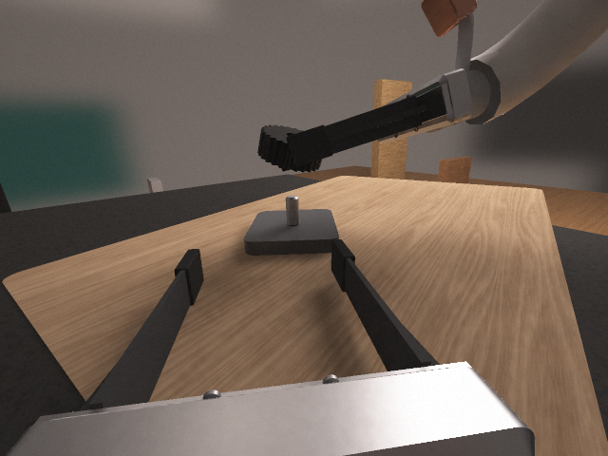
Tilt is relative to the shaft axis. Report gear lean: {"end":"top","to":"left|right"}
{"end":"top","to":"right"}
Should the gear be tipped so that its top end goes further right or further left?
left
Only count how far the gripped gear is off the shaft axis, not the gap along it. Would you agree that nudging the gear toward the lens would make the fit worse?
Yes
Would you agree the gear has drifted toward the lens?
Yes
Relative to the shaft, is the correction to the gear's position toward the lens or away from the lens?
Away from the lens
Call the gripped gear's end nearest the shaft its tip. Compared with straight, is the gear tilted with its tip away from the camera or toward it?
It's tilted with its tip away from the camera.
